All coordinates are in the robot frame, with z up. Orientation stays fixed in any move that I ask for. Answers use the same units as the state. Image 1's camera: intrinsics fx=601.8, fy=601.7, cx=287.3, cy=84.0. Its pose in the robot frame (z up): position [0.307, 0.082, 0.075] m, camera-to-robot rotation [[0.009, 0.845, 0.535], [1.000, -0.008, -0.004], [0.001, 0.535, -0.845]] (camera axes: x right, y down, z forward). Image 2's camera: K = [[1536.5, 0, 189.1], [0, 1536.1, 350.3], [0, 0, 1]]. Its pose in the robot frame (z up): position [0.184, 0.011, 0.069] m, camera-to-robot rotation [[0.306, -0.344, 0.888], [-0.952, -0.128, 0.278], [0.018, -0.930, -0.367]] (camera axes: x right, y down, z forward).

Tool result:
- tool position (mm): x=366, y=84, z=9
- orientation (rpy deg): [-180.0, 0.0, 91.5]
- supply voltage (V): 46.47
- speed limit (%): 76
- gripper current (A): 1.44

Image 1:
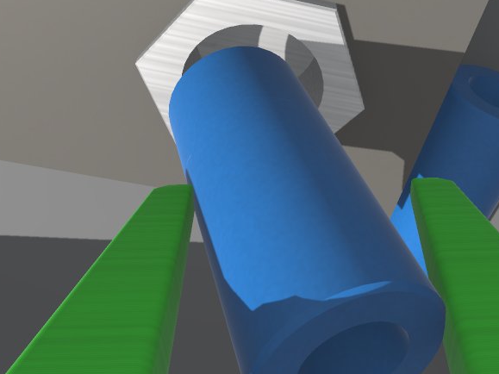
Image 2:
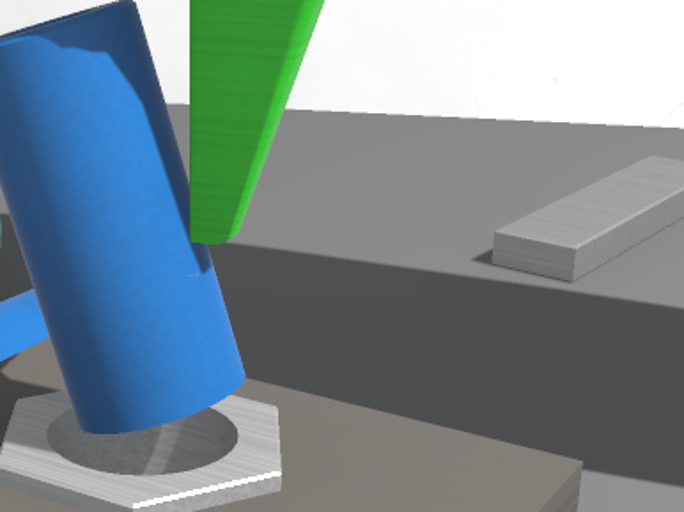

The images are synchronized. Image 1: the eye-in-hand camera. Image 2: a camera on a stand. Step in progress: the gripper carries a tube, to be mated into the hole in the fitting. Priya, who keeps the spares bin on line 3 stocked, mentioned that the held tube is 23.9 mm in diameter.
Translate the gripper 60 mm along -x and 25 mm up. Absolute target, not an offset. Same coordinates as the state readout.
x=306, y=84, z=34
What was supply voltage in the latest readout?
46.47 V
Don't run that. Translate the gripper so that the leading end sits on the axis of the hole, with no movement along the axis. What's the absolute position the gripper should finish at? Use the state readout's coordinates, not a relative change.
x=366, y=87, z=9
